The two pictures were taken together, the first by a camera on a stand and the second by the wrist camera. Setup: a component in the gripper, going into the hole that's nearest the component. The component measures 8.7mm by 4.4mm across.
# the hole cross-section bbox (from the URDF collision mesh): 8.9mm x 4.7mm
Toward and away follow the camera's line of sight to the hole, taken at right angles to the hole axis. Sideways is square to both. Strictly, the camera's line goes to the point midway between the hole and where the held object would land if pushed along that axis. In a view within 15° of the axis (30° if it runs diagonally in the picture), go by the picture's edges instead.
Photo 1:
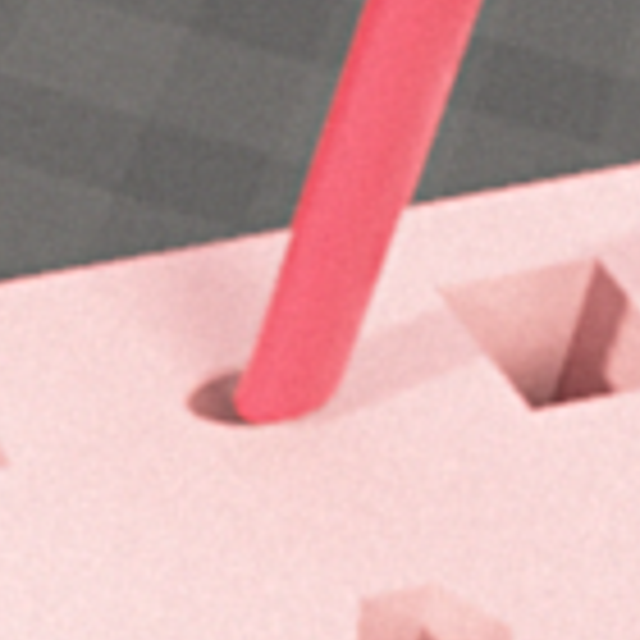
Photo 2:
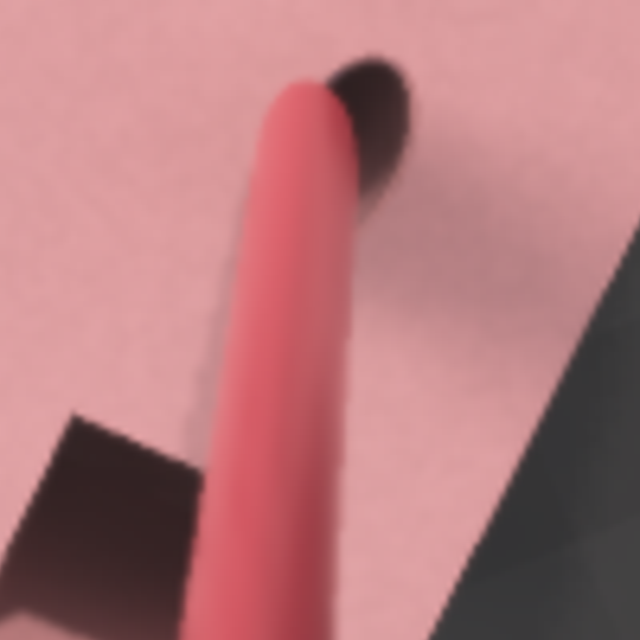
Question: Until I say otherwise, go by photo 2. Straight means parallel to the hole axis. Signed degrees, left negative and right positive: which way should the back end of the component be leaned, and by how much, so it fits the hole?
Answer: +3°

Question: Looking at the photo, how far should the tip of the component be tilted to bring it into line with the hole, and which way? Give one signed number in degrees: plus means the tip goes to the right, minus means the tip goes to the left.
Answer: -3°

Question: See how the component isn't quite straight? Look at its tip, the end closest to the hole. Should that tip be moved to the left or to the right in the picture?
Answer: Left

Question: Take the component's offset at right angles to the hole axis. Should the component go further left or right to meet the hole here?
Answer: right

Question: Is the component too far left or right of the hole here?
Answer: left

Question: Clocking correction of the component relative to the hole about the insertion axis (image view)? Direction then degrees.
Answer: CW 24 deg
